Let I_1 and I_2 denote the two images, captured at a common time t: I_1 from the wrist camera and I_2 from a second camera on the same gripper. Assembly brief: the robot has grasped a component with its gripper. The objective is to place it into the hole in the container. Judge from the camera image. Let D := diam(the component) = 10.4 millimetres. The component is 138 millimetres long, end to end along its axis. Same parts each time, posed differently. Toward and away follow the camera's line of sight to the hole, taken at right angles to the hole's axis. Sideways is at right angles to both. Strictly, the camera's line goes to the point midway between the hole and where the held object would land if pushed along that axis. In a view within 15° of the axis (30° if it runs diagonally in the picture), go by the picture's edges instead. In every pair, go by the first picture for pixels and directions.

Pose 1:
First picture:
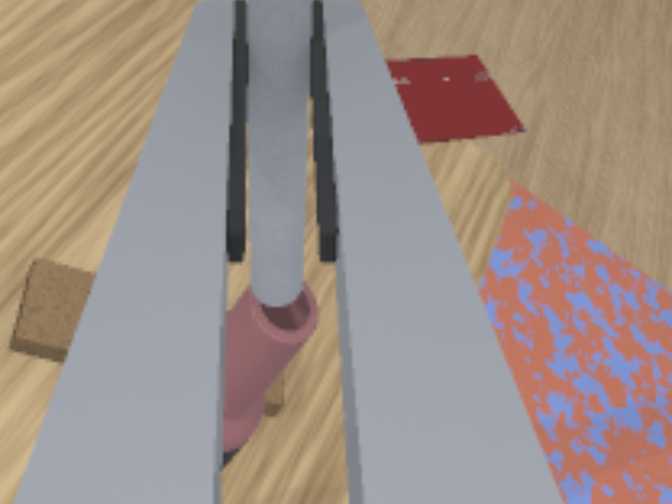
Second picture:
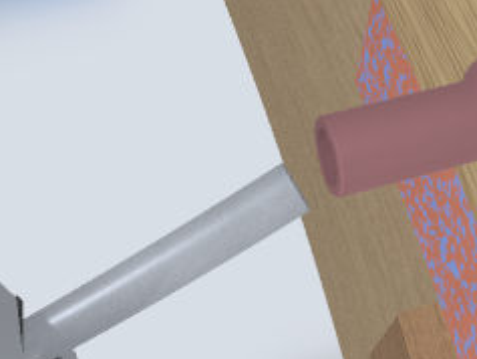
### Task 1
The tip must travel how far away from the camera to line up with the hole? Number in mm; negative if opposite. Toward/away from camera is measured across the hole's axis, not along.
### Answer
+2.8
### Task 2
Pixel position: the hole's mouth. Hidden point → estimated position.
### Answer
[284, 303]

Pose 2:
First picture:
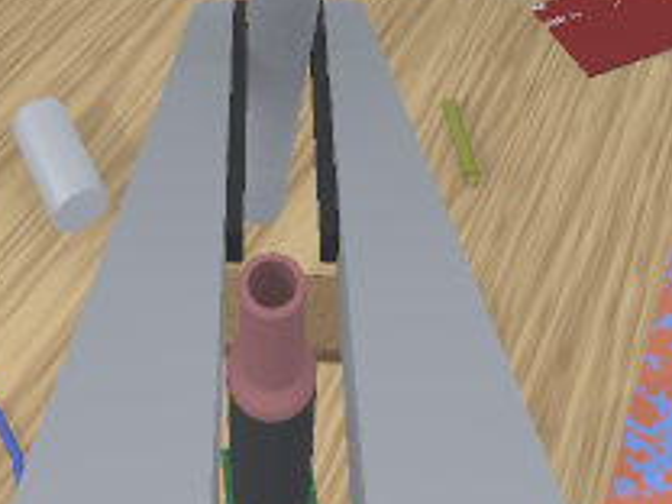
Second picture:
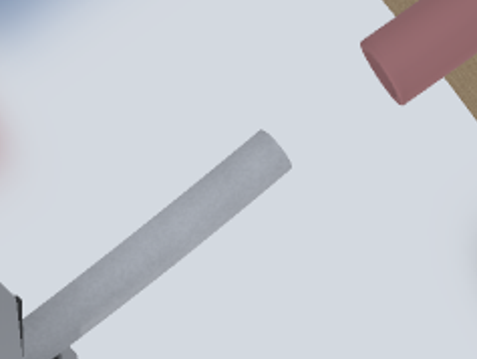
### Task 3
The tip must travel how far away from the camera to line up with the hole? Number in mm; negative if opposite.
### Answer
-2.9
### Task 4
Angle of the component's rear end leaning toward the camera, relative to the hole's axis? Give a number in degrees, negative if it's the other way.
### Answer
+15
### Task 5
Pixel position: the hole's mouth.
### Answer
[272, 283]

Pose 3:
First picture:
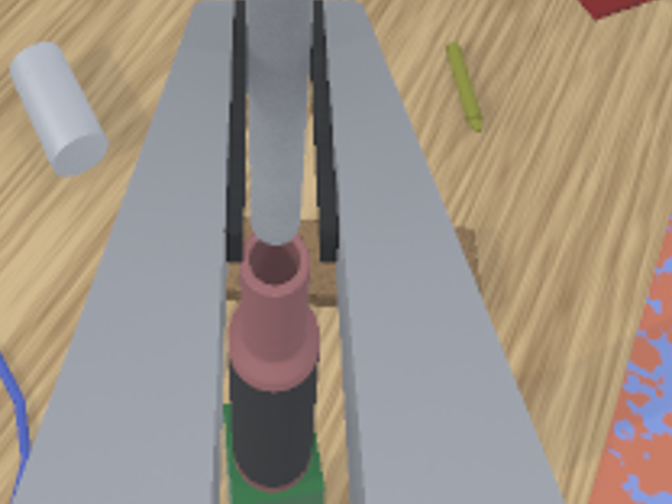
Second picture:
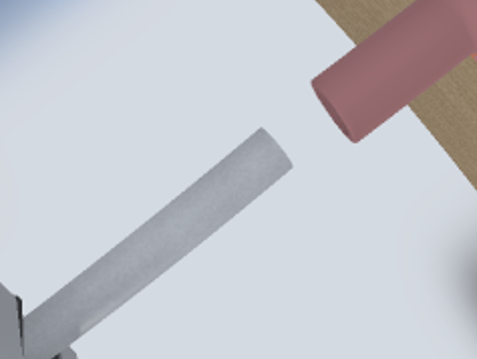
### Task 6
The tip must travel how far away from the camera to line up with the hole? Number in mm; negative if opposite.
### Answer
-1.6
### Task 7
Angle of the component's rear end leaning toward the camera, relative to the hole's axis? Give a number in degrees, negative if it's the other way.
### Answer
+6
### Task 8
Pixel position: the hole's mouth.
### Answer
[274, 259]

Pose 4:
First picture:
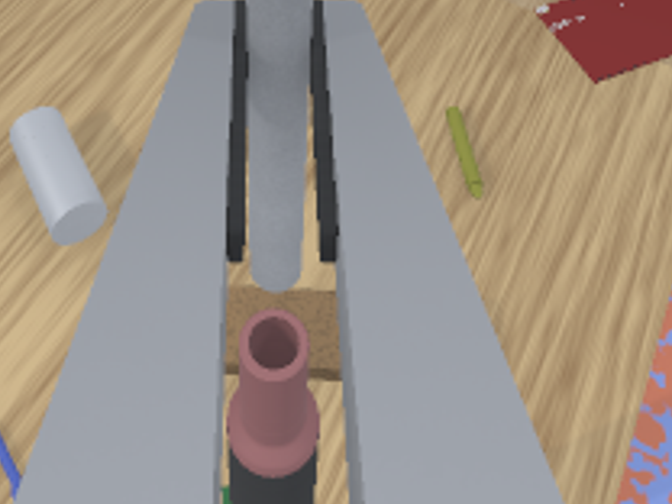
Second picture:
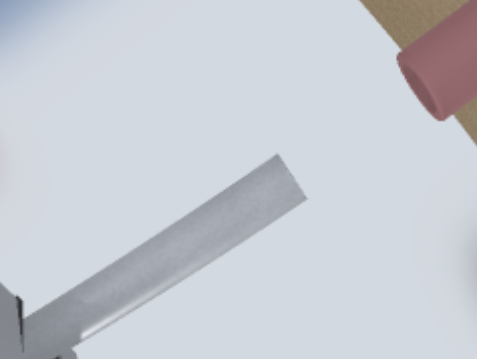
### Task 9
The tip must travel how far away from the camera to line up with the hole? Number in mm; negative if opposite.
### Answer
-0.2
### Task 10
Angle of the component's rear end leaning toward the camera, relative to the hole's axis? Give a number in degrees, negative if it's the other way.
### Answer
0
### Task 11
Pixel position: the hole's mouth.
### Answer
[274, 342]

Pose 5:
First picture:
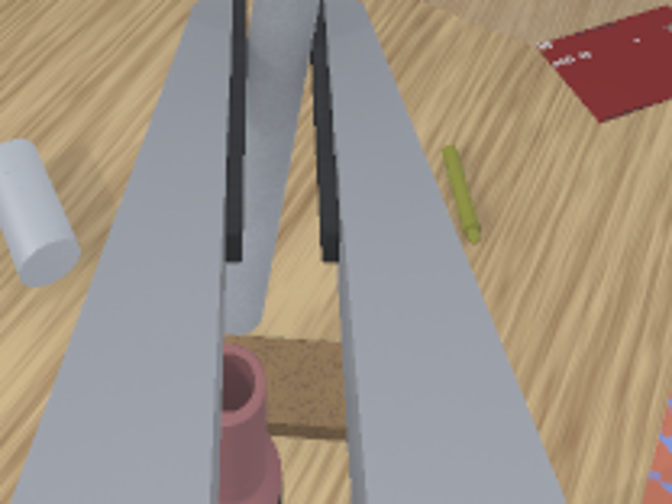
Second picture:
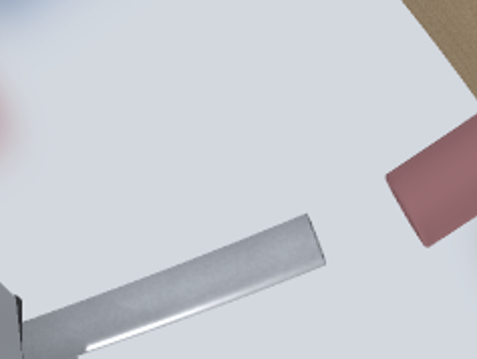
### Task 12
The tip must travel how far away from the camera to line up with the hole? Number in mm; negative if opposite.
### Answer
-4.4
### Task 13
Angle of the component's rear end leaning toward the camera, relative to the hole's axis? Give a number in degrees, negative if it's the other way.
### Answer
-6
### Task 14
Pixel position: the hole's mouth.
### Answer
[226, 382]

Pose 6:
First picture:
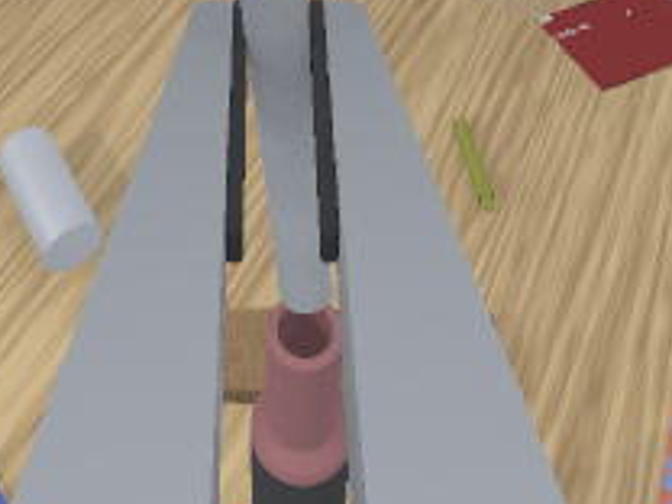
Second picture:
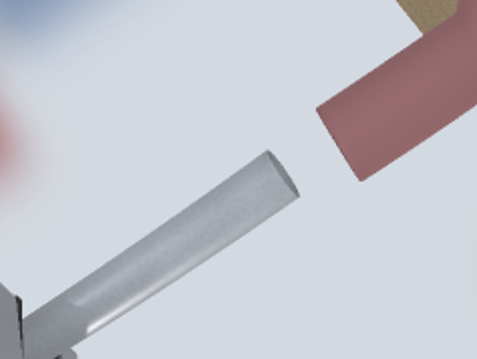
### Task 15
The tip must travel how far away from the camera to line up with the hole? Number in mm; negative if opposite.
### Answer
-1.9
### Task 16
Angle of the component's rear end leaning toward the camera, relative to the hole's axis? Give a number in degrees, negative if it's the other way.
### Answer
-1
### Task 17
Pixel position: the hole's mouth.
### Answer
[305, 330]
